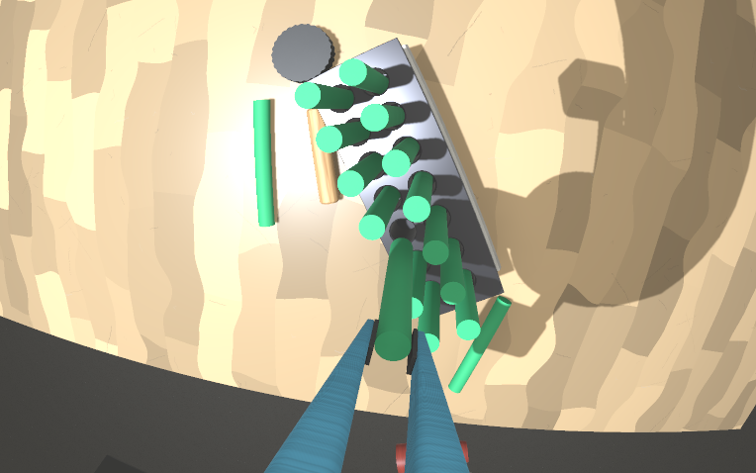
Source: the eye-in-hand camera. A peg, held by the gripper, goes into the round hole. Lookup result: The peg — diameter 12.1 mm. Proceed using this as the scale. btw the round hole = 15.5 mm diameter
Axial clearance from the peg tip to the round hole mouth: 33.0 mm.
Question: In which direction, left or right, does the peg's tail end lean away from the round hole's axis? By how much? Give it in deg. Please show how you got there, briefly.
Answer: Tip at [401, 248]
50 mm back along its center line: [397, 291]
If it were straight, that would be at [390, 289]
The difference has a component of 7.5 px right
At about 2.42 px/mm, that's 7.5 / 2.42 = 3.1 mm
Its tail end leans asin(3.1 / 50) = 4° that way, so its tip points left
Answer: right, 4°

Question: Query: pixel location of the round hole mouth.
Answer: [403, 231]

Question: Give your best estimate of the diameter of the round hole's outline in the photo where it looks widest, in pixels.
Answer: 25 px

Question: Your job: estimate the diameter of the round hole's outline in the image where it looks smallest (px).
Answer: 24 px

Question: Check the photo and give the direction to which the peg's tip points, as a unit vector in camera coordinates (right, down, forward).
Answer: [0.04, -0.45, 0.89]

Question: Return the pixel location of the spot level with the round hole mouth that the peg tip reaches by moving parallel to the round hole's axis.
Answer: [406, 230]
